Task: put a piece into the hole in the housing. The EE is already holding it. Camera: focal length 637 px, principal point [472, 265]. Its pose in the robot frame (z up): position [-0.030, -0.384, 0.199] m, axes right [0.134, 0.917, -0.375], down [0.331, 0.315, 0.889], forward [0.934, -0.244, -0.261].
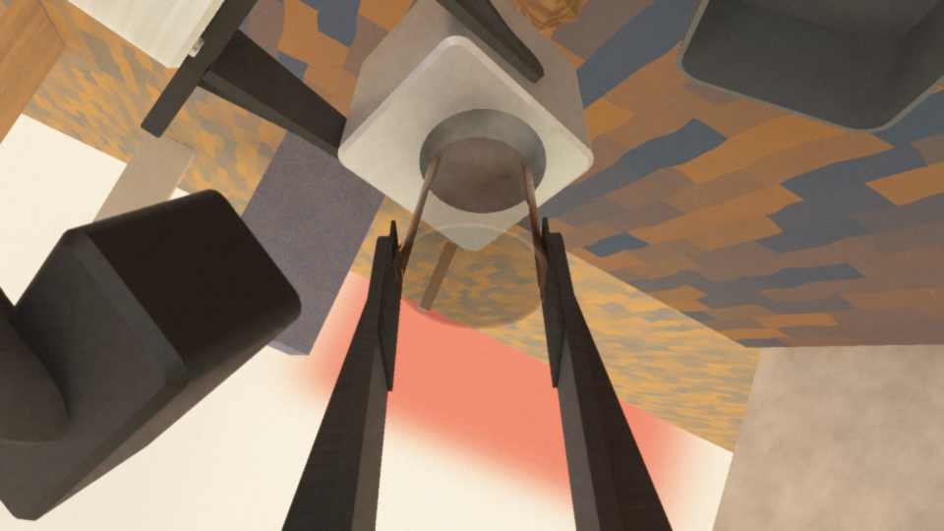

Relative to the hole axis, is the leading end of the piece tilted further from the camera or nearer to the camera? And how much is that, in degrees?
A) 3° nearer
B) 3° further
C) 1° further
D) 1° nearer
A

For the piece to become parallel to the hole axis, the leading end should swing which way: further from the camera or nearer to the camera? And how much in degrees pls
3° further

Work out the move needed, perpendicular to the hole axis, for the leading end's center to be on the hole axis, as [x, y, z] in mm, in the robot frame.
[-2.2, 0.7, -1.5]

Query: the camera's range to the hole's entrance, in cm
18.8 cm

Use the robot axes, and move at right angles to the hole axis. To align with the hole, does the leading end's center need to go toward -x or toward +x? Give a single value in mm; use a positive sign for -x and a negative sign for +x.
2.2

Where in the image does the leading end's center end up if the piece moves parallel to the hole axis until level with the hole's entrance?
[479, 171]

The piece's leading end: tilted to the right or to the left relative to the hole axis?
right

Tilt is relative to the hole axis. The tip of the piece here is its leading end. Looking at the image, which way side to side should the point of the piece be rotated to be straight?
Left

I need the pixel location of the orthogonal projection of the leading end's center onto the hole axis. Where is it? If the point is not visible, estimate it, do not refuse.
[482, 173]

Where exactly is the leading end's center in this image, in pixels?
[479, 180]

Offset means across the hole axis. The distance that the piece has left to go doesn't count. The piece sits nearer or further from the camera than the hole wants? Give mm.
Further, 2.6 mm.

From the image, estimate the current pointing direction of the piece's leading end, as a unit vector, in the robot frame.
[0.39, -0.34, -0.86]

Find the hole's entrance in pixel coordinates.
[482, 164]

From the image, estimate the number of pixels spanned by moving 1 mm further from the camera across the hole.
2.8

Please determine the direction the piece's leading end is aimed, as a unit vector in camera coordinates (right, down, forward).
[0.06, -0.74, 0.67]

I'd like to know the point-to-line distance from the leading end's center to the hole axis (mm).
2.7
